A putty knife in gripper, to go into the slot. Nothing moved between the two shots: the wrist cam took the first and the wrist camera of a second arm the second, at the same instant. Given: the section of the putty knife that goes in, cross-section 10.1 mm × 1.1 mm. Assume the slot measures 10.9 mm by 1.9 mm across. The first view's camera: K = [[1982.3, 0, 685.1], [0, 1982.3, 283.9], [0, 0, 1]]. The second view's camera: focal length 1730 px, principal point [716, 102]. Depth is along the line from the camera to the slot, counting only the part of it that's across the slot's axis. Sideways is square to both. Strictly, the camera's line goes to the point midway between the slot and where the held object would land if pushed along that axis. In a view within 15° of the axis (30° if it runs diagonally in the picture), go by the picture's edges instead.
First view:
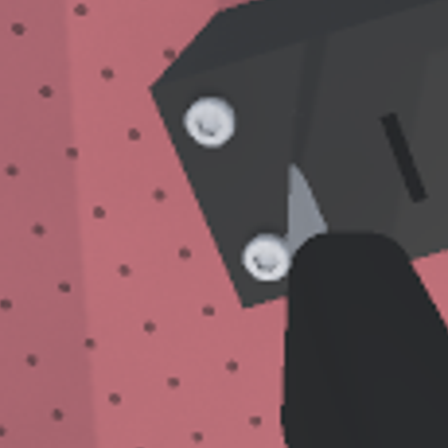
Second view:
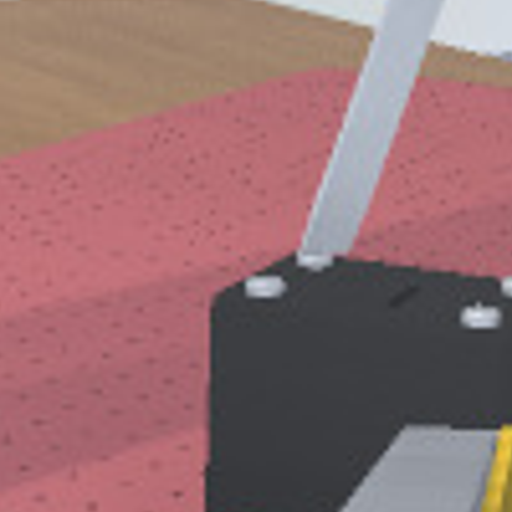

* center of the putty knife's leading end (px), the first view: [291, 206]
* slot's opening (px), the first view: [403, 158]
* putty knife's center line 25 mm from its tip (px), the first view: [314, 266]
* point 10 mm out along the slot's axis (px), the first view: [391, 187]
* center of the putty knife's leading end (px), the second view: [324, 253]
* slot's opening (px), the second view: [404, 296]
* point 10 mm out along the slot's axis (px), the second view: [407, 231]
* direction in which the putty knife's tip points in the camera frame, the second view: [-0.37, 0.91, 0.21]
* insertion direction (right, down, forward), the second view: [-0.08, 0.98, 0.17]
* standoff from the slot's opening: 5.1 mm
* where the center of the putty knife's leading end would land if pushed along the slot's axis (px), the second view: [322, 285]
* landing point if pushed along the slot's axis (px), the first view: [299, 191]
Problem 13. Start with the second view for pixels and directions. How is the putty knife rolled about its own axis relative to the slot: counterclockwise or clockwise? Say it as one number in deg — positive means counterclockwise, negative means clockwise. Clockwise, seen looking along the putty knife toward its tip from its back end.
-24
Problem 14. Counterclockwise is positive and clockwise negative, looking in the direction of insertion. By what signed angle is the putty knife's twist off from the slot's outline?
-24°
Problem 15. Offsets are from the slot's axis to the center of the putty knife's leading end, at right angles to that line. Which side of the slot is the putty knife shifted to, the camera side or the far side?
The far side, 4.7 mm.
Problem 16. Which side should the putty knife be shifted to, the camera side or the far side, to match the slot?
The camera side, 4.7 mm.
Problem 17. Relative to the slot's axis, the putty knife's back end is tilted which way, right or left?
right
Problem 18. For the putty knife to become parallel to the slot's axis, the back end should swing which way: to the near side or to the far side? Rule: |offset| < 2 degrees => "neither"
far side
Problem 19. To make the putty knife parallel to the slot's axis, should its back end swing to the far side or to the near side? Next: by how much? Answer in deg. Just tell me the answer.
6 degrees to the far side
